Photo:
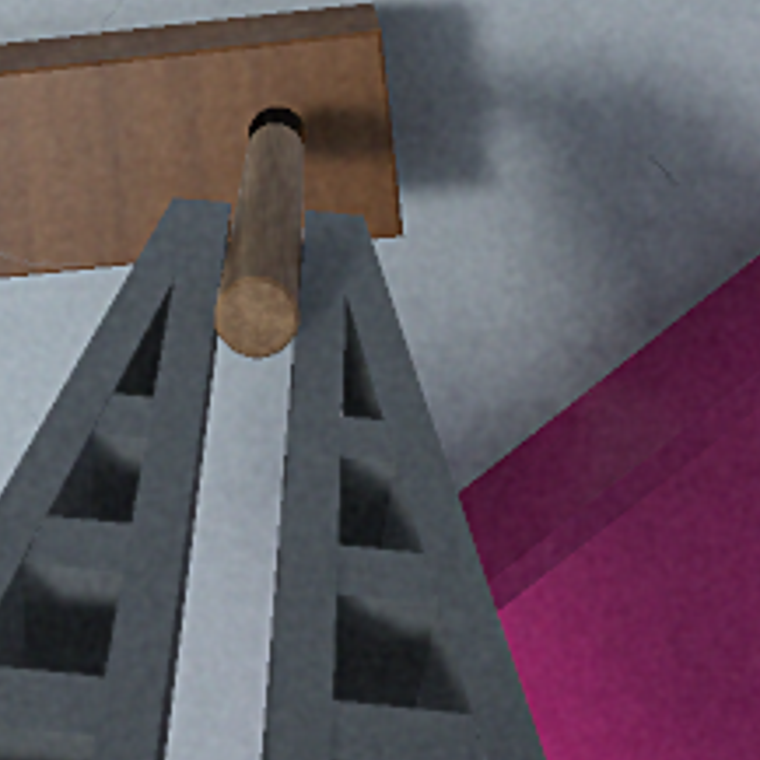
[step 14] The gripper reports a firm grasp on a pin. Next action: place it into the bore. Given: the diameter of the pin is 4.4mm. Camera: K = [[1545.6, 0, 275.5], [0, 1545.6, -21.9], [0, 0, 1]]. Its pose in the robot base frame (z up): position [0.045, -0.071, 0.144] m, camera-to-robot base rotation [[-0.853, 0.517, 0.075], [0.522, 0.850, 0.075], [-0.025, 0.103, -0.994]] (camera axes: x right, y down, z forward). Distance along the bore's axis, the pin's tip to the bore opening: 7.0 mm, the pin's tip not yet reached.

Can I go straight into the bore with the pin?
Yes. It's lined up and straight, so push it straight in.
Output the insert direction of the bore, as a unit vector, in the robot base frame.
[0.00, 0.00, -1.00]
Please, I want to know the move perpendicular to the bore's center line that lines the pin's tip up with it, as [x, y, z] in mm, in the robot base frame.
[0.1, 0.1, 0.0]
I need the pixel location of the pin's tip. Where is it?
(275, 151)
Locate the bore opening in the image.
(277, 134)
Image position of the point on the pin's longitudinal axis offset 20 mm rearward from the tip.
(268, 217)
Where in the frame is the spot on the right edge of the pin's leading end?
(303, 151)
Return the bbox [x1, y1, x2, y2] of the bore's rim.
[248, 106, 305, 163]
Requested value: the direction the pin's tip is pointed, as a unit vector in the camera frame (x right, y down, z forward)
[0.02, -0.10, 0.99]
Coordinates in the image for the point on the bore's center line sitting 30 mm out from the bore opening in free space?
(265, 231)
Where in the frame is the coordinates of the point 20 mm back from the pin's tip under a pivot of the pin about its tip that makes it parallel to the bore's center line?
(267, 217)
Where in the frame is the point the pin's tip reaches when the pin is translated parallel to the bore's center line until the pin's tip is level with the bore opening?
(277, 132)
